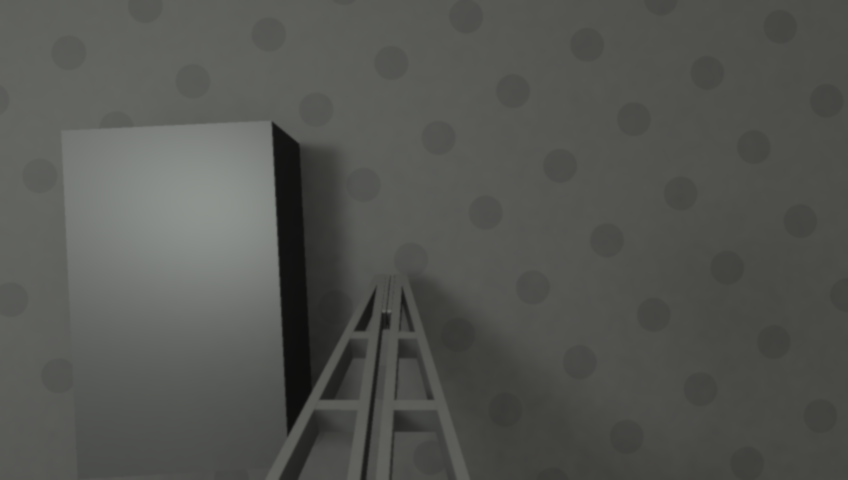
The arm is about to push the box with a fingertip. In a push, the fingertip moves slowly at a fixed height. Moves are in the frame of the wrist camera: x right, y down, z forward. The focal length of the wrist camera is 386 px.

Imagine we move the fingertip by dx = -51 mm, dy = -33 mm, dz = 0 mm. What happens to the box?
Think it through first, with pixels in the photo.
The push goes from (391, 283) to (250, 192).
In the photo, it goes mostly left.
The center of mass is at (200, 293). Projected to the push's height, it's at (205, 291).
The push's line passes above the center of mass.
Pushing left, above the center of mass, turns it counterclockwise.
Answer: It slides, and turns counterclockwise by about 25° (seen from above).

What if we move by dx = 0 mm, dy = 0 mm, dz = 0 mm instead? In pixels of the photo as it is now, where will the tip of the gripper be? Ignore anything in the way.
(391, 282)

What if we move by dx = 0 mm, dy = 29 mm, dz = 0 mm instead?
(391, 363)

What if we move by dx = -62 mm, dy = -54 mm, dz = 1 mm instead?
(219, 134)
